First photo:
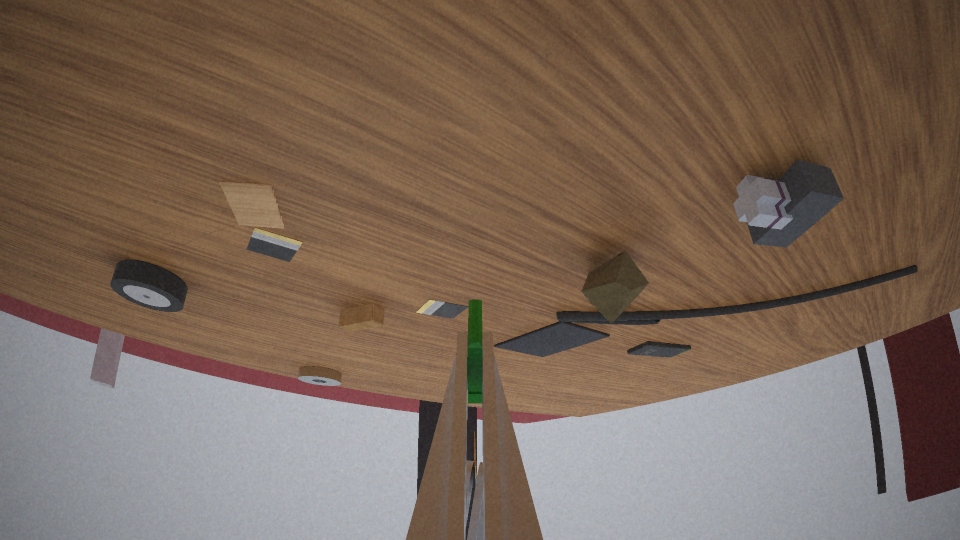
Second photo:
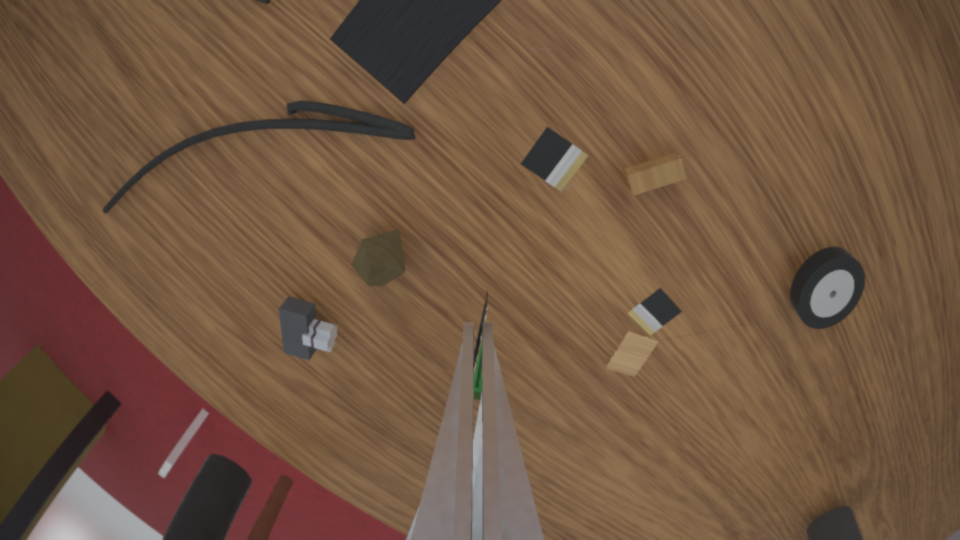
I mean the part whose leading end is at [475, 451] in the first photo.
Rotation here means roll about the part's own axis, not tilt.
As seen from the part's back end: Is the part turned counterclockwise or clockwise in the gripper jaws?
Clockwise
